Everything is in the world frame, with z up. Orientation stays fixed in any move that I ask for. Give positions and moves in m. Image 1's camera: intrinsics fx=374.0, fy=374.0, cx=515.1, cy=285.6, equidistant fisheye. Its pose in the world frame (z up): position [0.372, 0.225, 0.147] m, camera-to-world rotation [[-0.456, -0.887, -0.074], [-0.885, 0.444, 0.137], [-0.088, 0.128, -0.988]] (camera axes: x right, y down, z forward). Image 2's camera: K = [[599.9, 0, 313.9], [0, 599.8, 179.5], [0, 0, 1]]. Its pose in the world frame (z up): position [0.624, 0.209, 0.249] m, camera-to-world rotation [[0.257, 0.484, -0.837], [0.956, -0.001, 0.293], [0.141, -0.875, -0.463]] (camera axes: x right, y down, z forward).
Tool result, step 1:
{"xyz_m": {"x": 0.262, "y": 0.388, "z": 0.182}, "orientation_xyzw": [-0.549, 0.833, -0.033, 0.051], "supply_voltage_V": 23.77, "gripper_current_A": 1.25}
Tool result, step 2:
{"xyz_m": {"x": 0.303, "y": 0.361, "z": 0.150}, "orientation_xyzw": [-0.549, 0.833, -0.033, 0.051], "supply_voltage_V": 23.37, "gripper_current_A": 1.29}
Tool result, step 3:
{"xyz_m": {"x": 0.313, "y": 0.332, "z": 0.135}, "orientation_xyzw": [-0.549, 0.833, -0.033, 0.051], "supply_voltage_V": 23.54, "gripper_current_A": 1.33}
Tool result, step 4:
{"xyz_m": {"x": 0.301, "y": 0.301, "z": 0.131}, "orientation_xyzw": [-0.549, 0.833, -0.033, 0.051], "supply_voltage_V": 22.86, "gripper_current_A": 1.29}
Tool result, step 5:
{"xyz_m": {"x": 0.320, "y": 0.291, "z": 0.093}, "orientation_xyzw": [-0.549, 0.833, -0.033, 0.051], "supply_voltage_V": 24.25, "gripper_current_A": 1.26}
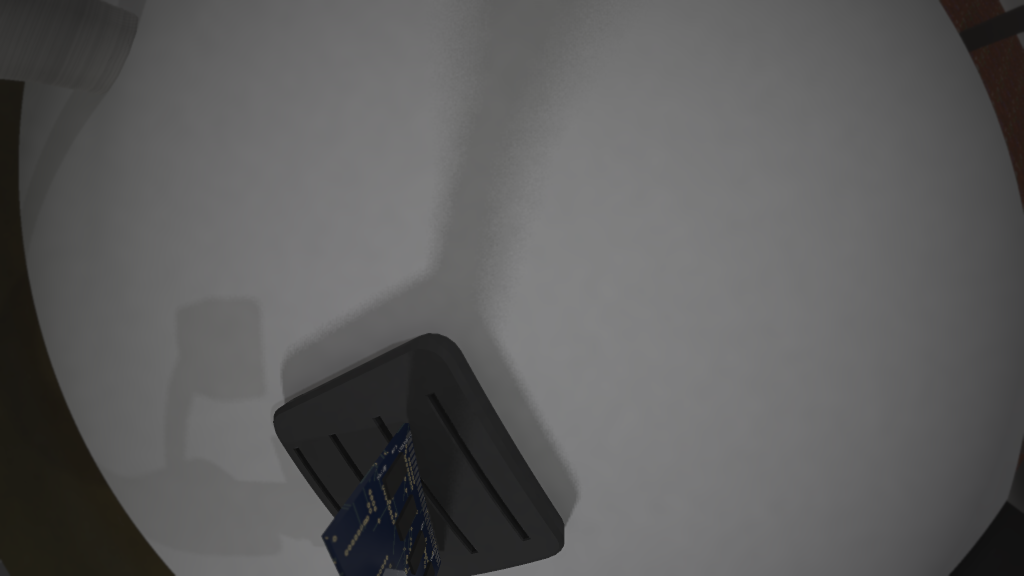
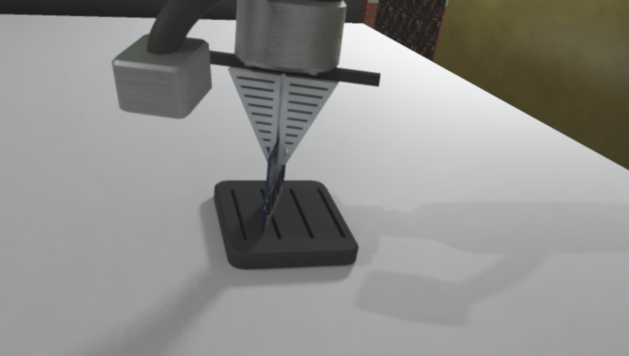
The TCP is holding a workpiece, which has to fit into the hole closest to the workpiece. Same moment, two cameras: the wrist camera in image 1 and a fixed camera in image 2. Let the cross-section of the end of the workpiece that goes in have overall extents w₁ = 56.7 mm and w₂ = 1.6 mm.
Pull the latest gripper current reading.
1.26 A
